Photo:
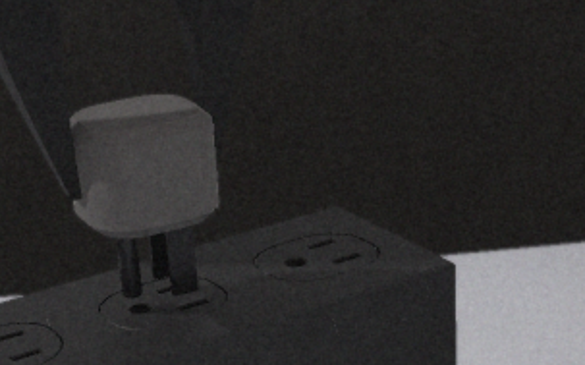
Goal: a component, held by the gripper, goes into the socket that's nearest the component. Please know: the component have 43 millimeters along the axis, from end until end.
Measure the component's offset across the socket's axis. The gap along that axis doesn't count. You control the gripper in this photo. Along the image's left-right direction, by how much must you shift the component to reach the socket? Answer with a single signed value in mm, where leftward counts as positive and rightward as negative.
-1.4 mm

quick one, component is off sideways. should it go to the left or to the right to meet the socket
to the right

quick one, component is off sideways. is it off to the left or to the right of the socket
to the left
